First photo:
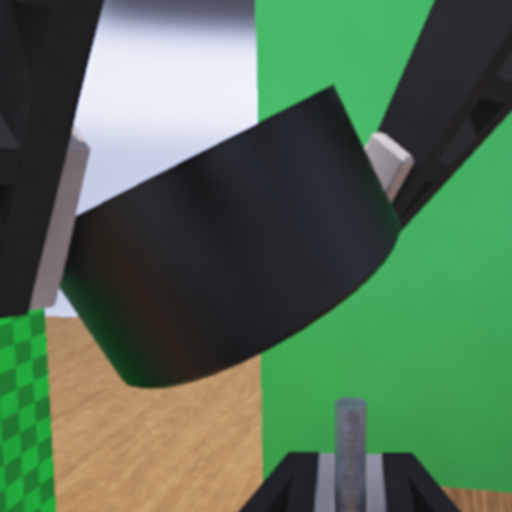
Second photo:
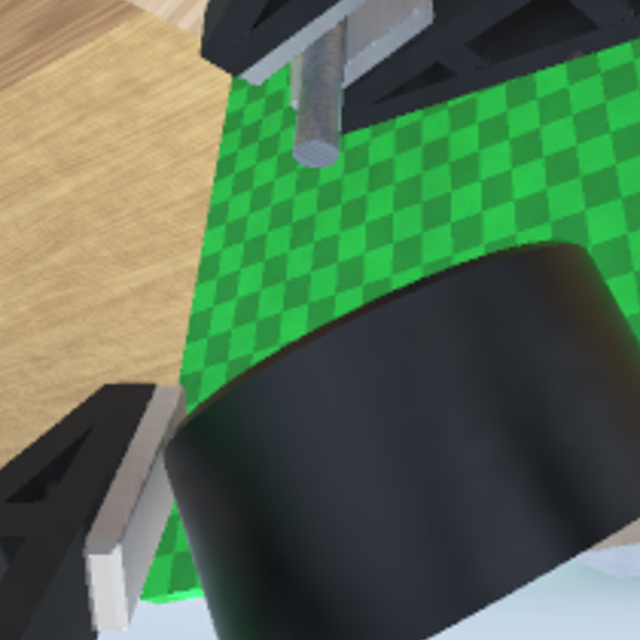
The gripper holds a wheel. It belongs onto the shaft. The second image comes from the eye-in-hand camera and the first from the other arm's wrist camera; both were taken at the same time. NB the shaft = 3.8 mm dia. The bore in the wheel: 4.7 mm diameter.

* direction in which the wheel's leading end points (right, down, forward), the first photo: [0.44, 0.86, 0.26]
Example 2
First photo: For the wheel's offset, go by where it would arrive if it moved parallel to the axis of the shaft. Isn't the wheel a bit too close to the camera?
No
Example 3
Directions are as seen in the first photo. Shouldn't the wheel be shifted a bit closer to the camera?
Yes
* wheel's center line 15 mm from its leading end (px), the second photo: (468, 543)
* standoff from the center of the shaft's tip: 12.7 mm
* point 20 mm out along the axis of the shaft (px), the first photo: (351, 235)
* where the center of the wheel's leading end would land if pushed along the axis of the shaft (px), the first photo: (266, 395)
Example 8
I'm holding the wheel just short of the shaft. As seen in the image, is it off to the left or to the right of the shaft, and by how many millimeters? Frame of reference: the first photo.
To the left, 10.1 mm
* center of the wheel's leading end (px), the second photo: (384, 349)
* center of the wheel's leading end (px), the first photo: (265, 293)
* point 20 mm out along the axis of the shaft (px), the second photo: (295, 397)
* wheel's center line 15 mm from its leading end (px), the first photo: (201, 182)
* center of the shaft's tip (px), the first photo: (350, 403)
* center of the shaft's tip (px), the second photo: (315, 154)
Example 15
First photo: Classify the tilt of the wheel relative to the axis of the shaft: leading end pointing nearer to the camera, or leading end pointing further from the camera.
further
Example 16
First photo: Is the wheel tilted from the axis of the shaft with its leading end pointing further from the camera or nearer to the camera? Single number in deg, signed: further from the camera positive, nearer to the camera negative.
8
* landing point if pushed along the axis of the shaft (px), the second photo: (387, 212)
